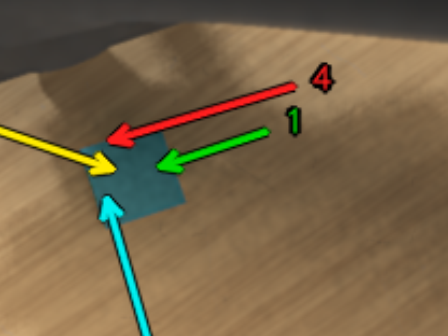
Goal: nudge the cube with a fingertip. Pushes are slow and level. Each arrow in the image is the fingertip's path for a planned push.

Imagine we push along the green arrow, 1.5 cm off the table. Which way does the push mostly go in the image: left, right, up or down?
left

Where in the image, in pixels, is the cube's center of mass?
[131, 176]

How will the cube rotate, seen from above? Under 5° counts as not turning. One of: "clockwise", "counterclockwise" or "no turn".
no turn
